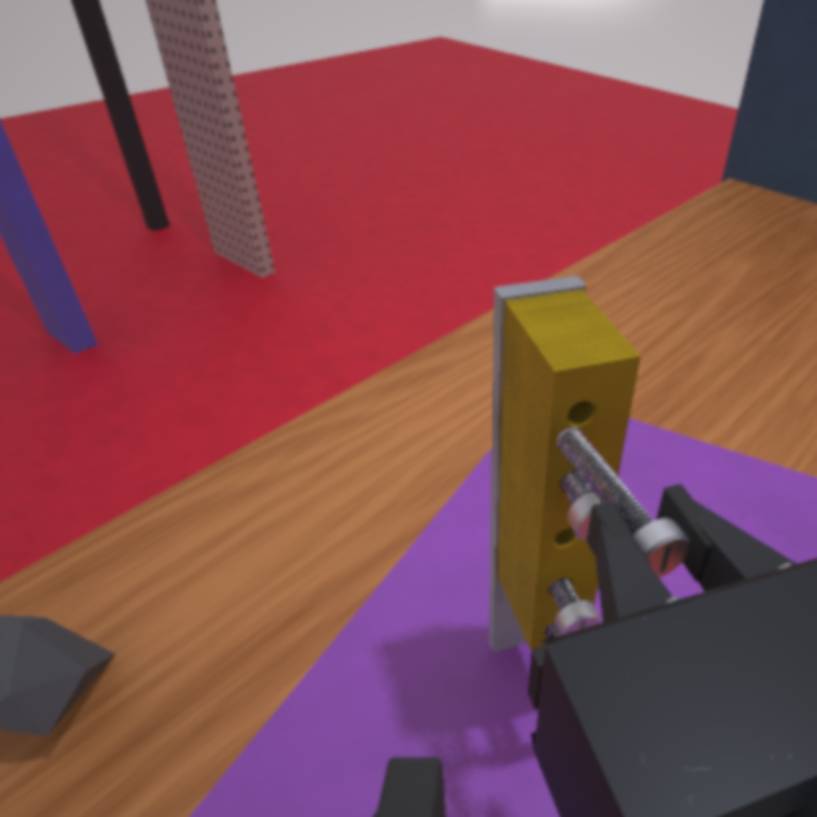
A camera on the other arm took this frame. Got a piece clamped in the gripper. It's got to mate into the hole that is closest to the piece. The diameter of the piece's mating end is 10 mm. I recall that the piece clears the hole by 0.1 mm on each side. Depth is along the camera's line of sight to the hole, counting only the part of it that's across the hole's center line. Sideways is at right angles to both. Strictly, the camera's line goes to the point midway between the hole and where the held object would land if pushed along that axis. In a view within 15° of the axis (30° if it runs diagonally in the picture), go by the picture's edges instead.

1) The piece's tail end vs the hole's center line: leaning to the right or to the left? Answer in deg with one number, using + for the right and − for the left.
4

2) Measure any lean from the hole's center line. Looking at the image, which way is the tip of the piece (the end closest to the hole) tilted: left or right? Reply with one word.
left

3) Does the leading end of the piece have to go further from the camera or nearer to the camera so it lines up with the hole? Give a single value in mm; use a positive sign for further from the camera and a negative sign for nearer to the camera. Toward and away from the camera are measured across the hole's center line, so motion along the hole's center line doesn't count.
-3.8

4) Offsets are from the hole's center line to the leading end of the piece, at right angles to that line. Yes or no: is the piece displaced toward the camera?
No

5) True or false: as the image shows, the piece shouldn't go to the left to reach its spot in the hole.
True

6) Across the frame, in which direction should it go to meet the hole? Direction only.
right

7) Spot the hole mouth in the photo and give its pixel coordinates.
(581,413)

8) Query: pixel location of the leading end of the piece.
(568,438)

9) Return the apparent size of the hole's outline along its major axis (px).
29

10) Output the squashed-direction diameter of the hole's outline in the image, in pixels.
20

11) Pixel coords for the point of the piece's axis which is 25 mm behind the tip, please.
(602,481)

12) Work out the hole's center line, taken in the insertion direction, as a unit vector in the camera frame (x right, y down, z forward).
[-0.36, -0.65, 0.67]

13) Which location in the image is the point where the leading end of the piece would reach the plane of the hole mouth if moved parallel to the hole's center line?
(565,433)

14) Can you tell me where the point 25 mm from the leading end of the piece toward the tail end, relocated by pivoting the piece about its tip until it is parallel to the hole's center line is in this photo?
(597,482)

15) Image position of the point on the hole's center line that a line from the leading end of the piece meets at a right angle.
(584,418)
